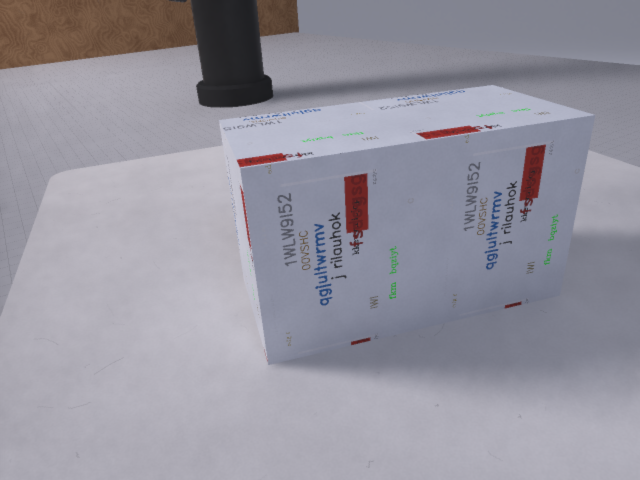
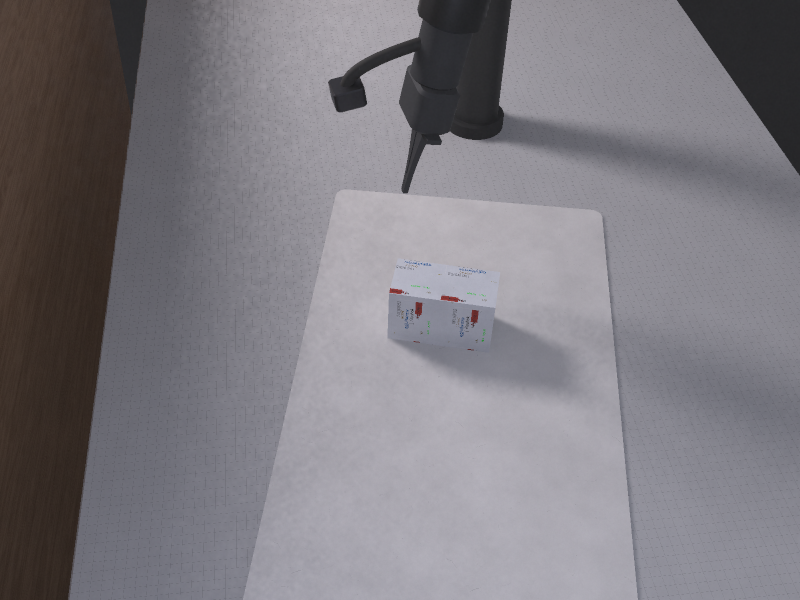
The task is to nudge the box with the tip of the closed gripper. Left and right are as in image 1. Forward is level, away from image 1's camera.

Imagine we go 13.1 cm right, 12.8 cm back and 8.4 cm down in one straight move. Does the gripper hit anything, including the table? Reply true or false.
true
